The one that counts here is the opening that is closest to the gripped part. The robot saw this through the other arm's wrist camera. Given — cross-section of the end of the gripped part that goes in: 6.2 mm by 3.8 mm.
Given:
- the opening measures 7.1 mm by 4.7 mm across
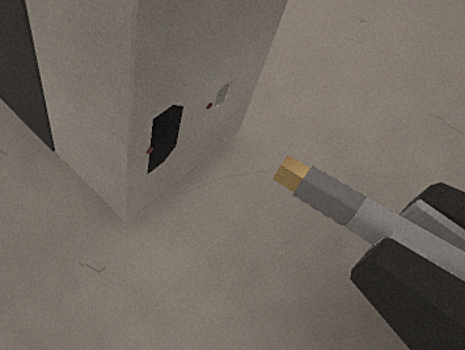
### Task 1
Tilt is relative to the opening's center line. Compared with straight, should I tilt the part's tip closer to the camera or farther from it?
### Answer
Farther from the camera.

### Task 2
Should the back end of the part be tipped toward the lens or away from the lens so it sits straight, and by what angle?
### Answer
Toward the lens, 5°

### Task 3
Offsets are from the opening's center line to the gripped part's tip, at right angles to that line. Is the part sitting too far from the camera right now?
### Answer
No

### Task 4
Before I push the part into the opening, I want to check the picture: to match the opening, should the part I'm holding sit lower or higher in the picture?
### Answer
higher

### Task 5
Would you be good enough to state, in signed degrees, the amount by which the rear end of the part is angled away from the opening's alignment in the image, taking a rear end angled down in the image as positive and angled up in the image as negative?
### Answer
-6°

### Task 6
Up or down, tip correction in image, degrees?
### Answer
Up 6°

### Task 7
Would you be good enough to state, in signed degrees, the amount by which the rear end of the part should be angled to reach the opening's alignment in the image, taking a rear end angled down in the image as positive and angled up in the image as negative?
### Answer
+6°
